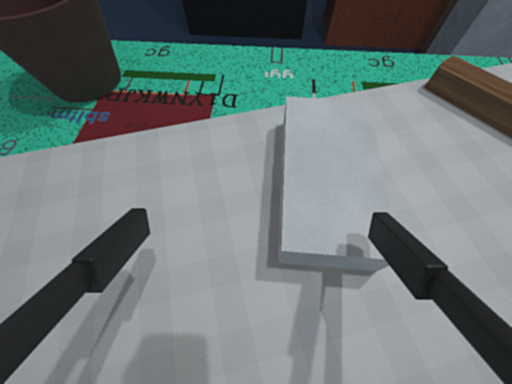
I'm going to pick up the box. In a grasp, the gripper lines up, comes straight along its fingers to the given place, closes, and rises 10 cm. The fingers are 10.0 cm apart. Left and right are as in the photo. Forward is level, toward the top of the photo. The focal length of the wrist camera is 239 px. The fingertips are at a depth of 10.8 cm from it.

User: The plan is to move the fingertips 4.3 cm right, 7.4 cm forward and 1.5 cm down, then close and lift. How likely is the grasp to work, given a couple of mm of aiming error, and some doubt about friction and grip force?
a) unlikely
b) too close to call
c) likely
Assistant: b

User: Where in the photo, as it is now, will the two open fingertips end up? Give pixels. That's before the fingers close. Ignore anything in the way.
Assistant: [248, 125] and [400, 126]

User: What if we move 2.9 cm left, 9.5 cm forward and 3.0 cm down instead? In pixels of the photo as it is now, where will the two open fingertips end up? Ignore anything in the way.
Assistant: [153, 119] and [286, 120]

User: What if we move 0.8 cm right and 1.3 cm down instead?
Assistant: [174, 230] and [374, 234]

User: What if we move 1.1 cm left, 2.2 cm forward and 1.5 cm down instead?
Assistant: [148, 194] and [328, 197]

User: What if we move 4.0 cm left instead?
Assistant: [61, 221] and [280, 225]
